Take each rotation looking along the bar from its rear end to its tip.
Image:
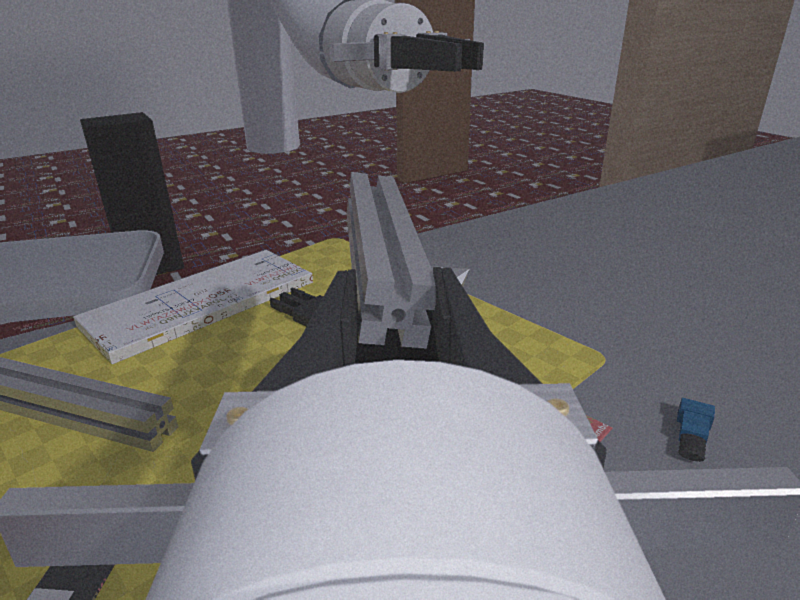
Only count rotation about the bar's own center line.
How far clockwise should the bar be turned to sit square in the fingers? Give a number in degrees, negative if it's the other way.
-10.1

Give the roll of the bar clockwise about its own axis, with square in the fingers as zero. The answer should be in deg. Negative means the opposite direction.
10.1
